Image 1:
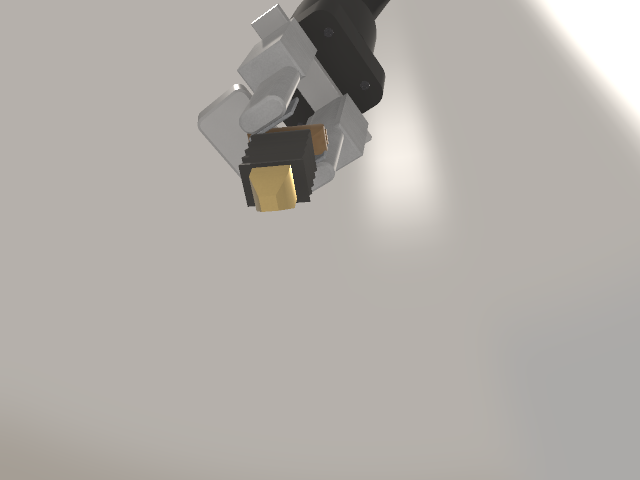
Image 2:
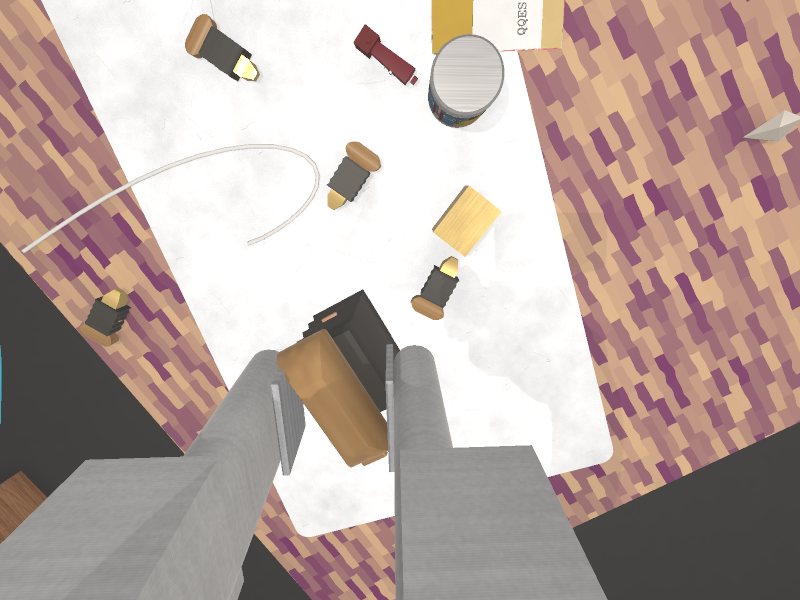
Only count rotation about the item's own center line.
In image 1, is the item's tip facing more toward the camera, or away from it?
toward
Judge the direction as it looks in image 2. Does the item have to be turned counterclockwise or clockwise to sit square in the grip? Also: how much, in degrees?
28° clockwise
